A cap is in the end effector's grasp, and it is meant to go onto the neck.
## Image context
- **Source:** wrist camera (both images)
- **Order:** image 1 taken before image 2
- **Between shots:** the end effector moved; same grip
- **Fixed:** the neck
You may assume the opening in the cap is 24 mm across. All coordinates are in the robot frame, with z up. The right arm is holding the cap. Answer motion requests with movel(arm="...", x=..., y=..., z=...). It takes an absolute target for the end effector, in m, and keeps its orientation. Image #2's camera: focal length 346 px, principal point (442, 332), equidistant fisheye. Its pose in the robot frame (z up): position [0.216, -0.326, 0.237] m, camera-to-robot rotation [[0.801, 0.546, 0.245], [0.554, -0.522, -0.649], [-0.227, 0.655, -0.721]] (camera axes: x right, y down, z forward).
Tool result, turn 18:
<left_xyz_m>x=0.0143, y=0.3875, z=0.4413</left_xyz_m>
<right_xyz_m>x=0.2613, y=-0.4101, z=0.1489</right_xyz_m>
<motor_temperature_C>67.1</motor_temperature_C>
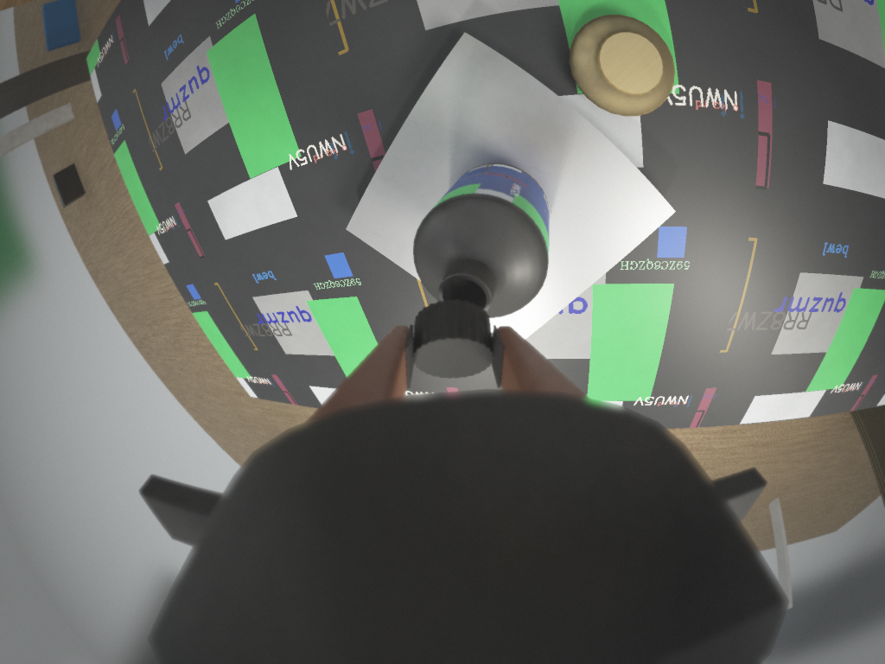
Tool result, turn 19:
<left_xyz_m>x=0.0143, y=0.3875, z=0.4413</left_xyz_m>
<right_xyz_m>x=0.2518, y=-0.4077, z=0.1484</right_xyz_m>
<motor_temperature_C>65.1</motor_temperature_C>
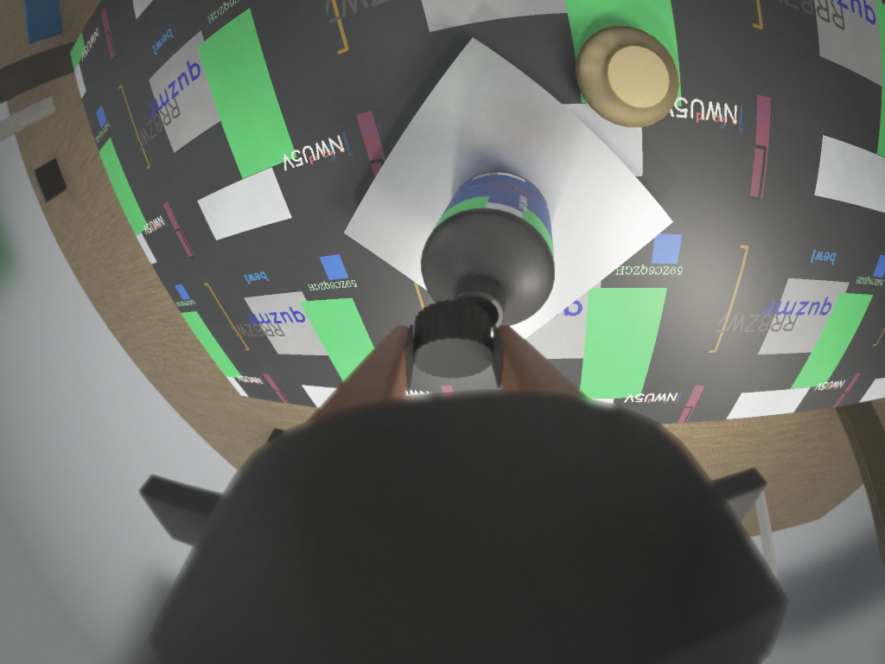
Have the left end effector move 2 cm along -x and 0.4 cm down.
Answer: movel(arm="left", x=-0.0057, y=0.3875, z=0.4373)
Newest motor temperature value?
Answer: 65.1 C
